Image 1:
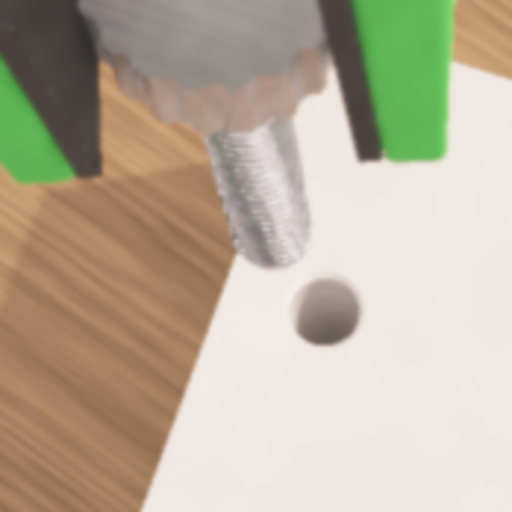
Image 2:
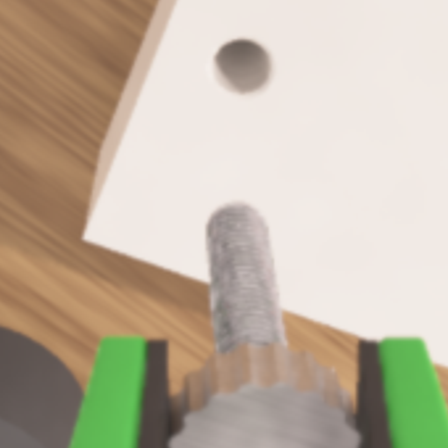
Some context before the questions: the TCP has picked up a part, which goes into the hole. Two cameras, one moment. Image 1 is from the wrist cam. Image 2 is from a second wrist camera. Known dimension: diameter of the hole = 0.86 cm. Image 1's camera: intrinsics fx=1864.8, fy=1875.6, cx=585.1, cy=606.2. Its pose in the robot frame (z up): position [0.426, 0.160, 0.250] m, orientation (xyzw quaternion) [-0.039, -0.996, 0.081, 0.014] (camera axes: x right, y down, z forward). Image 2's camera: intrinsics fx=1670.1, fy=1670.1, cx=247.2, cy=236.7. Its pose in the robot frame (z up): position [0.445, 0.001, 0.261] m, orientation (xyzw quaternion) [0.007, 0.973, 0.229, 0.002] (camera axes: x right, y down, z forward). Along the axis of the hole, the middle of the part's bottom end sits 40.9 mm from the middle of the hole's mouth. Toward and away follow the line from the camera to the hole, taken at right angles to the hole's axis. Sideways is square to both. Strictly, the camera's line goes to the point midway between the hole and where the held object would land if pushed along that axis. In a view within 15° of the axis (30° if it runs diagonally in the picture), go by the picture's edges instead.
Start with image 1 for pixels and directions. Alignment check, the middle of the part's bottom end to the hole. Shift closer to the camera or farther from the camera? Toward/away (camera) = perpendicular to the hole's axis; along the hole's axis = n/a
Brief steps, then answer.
Image 1: tip at (273, 234), hole at (323, 310)
Image 2: tip at (236, 228), hole at (241, 68)
Let g be the gap along the axis, d the offset away from image 1's camera, and s the offset to the right in image 1
s ≈ -2.2 mm
In image 1 it looks 8.5 mm out along the axis: 0.33 g + 0.94 d + 0.01 s = 8.5
In image 2 it looks 19.8 mm out along the axis: 0.35 g - 0.89 d - 0.29 s = 19.8
Solving: g = 41.1 mm, d = -5.4 mm
Answer: farther

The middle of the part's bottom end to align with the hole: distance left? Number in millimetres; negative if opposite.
-2.2

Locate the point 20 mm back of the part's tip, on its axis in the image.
(253, 150)

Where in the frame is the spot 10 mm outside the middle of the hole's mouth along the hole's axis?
(313, 282)

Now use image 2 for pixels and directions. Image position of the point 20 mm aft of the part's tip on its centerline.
(245, 305)

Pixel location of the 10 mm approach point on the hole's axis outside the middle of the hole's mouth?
(241, 93)

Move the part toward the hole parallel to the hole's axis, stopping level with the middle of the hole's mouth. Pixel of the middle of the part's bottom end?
(238, 105)

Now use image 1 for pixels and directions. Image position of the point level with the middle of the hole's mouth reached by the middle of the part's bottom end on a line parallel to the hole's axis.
(322, 357)

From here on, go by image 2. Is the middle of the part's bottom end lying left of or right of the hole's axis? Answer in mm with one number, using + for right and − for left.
-0.4

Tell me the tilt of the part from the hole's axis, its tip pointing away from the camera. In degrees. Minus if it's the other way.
0

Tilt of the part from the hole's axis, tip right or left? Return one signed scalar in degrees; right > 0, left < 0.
-3
